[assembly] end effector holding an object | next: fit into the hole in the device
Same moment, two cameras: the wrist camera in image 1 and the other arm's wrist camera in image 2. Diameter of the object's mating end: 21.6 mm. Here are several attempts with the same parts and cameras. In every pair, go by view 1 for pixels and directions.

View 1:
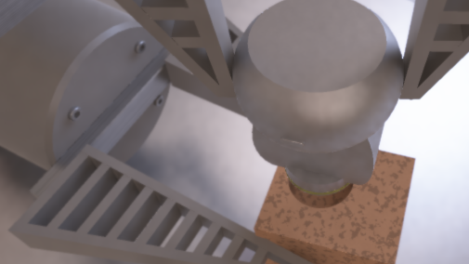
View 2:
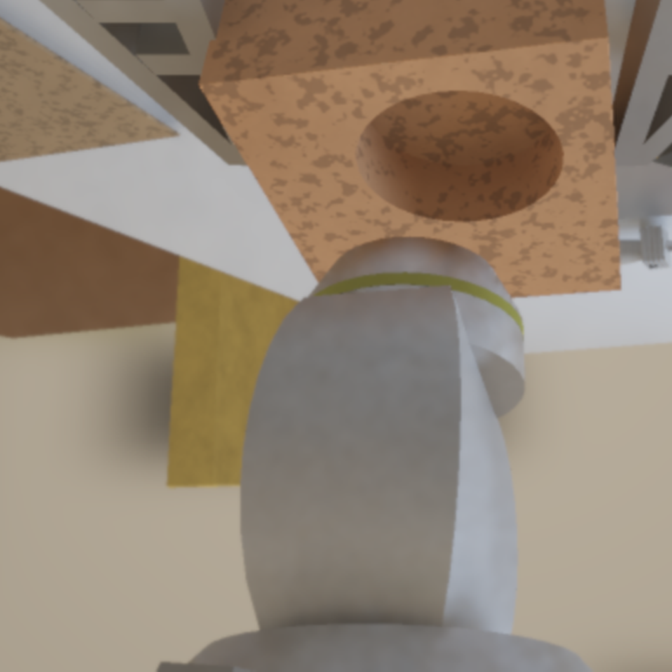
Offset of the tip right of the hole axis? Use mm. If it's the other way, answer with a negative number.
0.3
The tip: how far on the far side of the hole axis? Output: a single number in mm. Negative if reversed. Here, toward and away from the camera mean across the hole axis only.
-5.0
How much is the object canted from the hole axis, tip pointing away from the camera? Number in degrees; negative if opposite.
0
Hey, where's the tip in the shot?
(321, 171)
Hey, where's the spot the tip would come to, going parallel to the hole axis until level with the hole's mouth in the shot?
(322, 191)
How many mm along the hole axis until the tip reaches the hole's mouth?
13.5 mm

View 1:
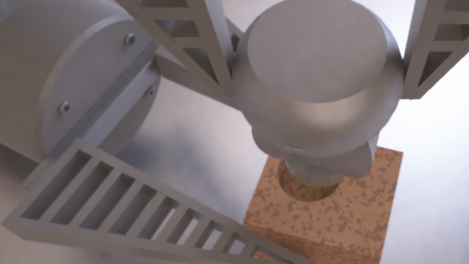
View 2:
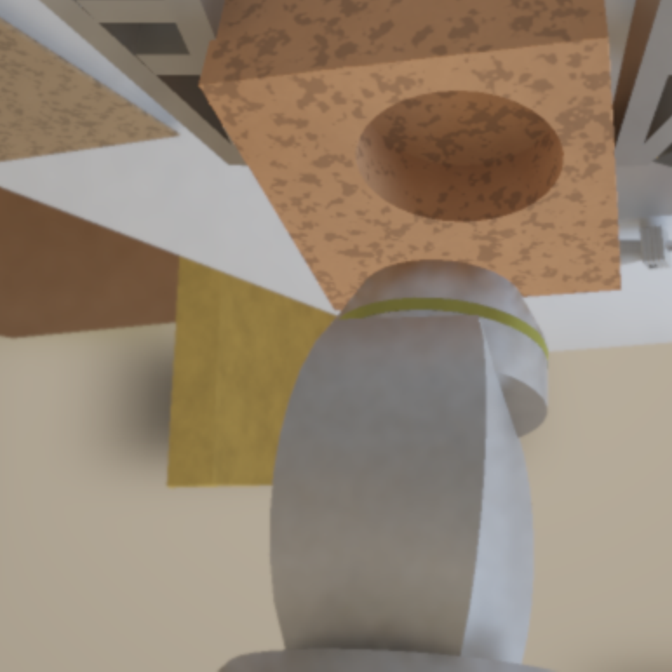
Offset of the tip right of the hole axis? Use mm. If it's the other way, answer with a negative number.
3.6
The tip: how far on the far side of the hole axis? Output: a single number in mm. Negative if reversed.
-3.8
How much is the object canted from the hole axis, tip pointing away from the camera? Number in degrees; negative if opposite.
2
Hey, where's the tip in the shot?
(320, 161)
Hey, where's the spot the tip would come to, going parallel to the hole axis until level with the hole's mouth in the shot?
(320, 181)
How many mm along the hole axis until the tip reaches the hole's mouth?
14.2 mm

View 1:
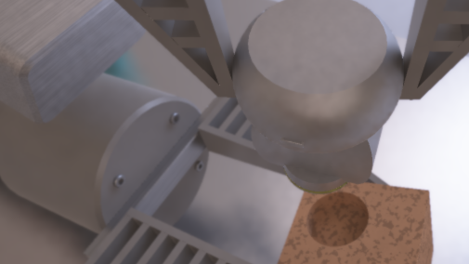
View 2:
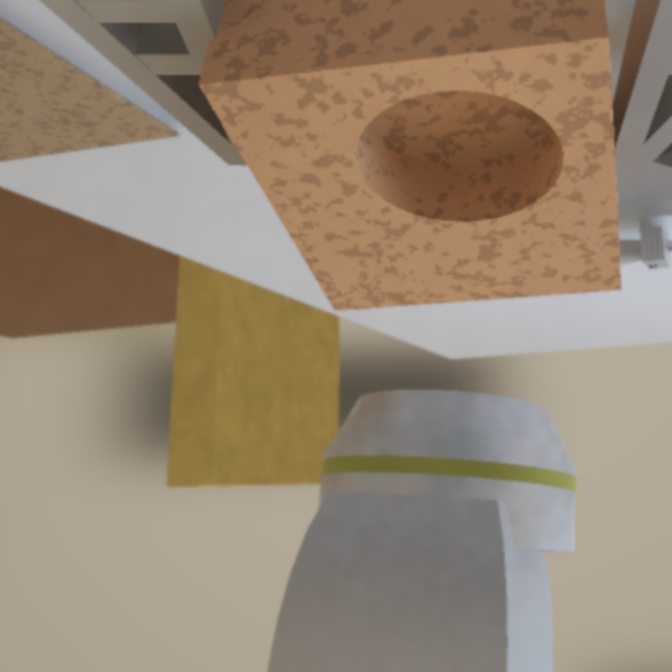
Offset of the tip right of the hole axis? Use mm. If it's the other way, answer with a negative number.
-0.1
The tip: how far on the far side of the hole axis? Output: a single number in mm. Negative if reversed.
0.1
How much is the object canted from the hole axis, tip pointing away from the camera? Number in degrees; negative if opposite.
12
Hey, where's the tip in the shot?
(320, 169)
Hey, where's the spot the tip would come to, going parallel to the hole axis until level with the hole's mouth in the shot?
(336, 218)
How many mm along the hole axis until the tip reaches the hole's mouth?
27.7 mm
